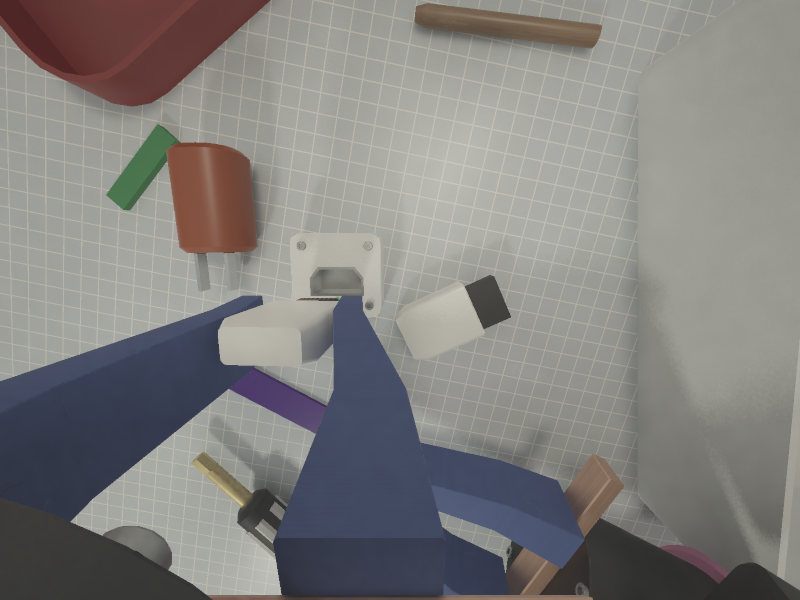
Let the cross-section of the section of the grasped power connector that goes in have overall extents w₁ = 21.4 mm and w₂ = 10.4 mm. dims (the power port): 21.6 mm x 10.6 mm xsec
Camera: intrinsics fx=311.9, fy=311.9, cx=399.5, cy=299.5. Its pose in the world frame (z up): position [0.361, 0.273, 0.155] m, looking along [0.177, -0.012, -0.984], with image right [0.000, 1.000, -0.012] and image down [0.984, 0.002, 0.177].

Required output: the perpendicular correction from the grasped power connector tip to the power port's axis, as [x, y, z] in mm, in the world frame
[-10.9, 5.3, 0.0]

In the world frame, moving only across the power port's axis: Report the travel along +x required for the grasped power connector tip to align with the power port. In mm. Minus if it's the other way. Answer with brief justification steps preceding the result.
Move right ≈ 5.3 mm, along [0.00, 1.00, 0.00]
Move down in the image ≈ -10.9 mm, along [1.00, 0.00, 0.00]
x: 5.3 × 0.0 + -10.9 × 1.0 = -10.9 mm
Answer: -10.9

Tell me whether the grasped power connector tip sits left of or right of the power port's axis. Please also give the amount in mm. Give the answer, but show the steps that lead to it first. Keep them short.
Tip at (320, 310), power port at (336, 281)
Gap along the axis ≈ 10.2 mm
Pushed straight in, it lands at (326, 305)
Its miss has a component of 11.7 px left
Scale that way ≈ 2.22 px/mm
Offset = 11.7 / 2.22 = 5.3 mm
Answer: Left, 5.3 mm

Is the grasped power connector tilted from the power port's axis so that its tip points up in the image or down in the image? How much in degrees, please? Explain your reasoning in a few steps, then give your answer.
Tip at (320, 310)
30 mm back along its center line: (290, 327)
If it were straight, that would be at (295, 329)
The difference has a component of 1.4 px up in the image
At about 2.98 px/mm, that's 1.4 / 2.98 = 0.5 mm
Its rear end leans asin(0.5 / 30) = 1° that way, so its tip points down in the image
Answer: Down, 1°

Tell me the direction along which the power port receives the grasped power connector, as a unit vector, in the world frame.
[0.00, 0.00, -1.00]

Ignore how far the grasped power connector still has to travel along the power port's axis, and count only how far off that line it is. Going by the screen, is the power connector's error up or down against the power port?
The error is down on the screen.

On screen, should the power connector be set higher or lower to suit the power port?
higher

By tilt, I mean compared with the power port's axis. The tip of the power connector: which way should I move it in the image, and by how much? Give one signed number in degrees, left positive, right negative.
3°

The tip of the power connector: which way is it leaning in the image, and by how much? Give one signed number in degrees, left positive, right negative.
-3°

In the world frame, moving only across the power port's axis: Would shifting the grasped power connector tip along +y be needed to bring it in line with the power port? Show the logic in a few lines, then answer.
Move right ≈ 5.3 mm, along [0.00, 1.00, 0.00]
Move down in the image ≈ -10.9 mm, along [1.00, 0.00, 0.00]
y: 5.3 × 1.0 + -10.9 × 0.0 = 5.3 mm
Answer: Yes

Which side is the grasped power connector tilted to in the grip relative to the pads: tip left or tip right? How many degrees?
Right, 4°

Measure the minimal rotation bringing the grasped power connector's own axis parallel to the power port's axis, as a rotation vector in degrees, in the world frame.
[-3, 1, 0]

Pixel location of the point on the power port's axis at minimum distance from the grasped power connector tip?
(331, 284)
